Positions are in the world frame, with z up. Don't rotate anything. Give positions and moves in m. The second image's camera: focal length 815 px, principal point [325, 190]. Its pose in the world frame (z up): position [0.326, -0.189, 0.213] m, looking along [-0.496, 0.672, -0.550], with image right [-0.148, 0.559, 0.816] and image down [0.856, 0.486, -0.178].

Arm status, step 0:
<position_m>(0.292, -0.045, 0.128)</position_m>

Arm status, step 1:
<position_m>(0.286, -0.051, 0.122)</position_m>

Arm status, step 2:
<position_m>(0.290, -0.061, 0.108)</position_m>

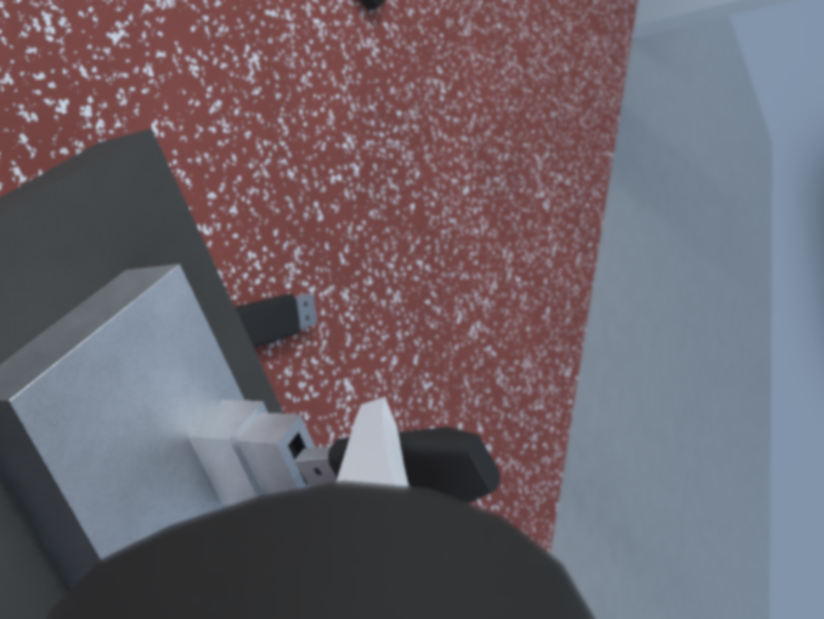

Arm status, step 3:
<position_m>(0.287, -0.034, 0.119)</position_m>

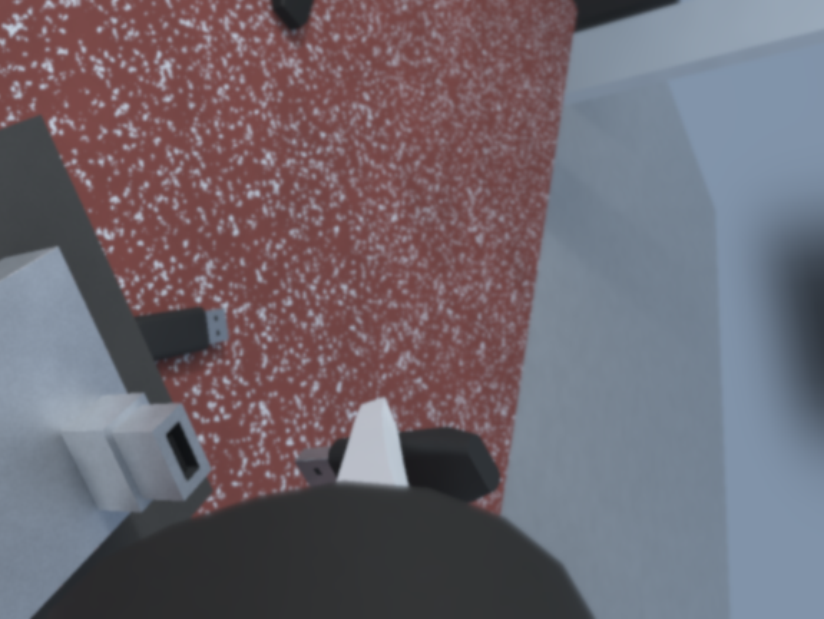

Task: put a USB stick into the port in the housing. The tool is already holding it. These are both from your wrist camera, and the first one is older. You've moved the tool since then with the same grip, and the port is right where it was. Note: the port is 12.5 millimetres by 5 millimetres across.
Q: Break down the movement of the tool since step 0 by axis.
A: (-0.005, 0.011, -0.009)

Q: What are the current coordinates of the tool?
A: (0.287, -0.034, 0.119)
